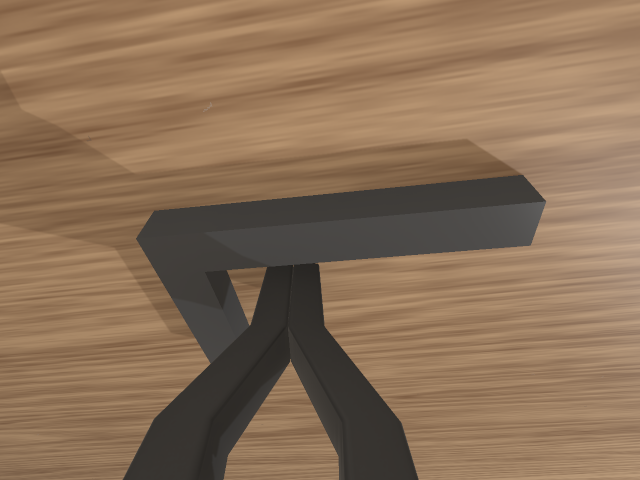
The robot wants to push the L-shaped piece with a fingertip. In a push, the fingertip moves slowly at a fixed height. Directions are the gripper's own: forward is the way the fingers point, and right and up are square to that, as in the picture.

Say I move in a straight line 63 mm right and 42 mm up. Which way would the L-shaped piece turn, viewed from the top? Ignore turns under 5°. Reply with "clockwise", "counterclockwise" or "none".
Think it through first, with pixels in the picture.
The push goes from [294, 284] to [502, 188].
In the picture, it goes mostly right.
The center of mass is at [286, 262]. Projected to the push's height, it's at [286, 257].
The push's line passes below the center of mass.
Pushing right, below the center of mass, turns it counterclockwise.
Answer: counterclockwise
